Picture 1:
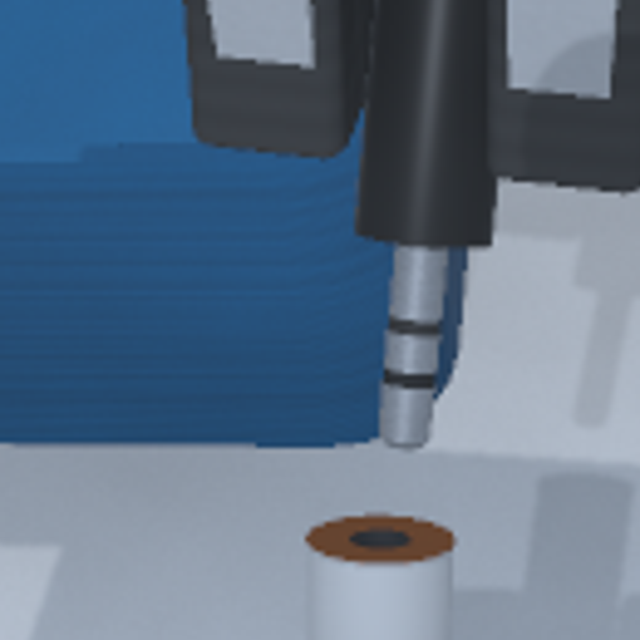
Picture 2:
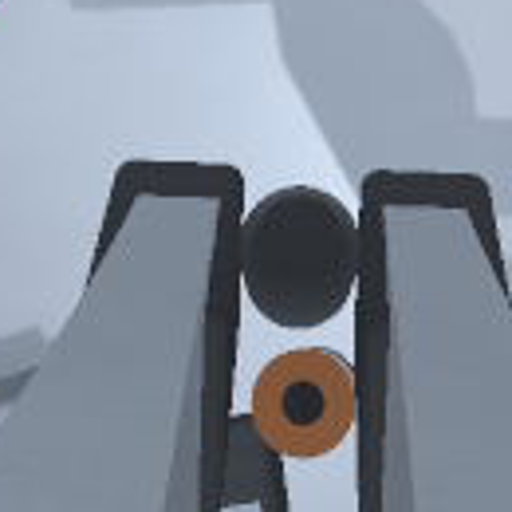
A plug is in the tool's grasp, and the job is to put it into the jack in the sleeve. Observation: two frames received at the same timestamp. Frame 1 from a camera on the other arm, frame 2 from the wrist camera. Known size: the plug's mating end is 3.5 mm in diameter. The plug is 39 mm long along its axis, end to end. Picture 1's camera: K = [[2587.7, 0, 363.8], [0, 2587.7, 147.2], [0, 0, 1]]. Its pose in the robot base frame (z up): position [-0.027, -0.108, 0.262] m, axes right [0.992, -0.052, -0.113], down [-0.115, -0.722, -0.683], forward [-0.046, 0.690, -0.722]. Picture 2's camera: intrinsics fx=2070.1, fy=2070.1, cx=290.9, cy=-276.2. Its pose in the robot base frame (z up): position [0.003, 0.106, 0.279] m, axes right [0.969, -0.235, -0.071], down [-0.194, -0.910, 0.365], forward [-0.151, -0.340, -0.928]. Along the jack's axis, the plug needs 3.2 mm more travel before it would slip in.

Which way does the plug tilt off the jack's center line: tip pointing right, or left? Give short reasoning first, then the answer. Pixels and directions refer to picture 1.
Tip at [403, 445]
20 mm back along its center line: [431, 147]
If it were straight, that would be at [407, 149]
The difference has a component of 23.9 px right
At about 15.27 px/mm, that's 23.9 / 15.27 = 1.6 mm
Its back end leans asin(1.6 / 20) = 5° that way, so its tip points left
Answer: Left

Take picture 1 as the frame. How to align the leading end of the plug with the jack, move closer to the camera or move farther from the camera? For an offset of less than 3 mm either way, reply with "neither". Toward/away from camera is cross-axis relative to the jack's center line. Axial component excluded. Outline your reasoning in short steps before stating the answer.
Tip at [403, 445], jack at [381, 539]
Gap along the axis ≈ 3.2 mm
Pushed straight in, it lands at [402, 492]
Its miss has a component of 47.7 px farther from the camera
Scale that way ≈ 4.82 px/mm
Offset = 47.7 / 4.82 = 9.9 mm
Answer: Closer

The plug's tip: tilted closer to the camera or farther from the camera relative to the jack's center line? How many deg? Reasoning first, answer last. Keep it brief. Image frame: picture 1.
If it were straight, the plug would be seen about 73° from end-on
It's seen about 78° from end-on
Its back end leans 78 - 73 = 5° farther from the camera, so its tip points closer to the camera
Answer: 5° closer
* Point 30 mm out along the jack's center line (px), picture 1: [387, 68]
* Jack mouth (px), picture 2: [303, 403]
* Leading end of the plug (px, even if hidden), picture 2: [298, 288]
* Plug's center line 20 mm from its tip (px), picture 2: [299, 264]
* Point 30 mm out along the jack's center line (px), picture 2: [279, 419]
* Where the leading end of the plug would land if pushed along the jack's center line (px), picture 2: [300, 288]

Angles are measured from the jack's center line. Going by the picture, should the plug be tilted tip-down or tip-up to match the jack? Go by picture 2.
tip-up

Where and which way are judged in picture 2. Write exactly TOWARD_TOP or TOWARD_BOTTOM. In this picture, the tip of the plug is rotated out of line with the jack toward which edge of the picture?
TOWARD_BOTTOM
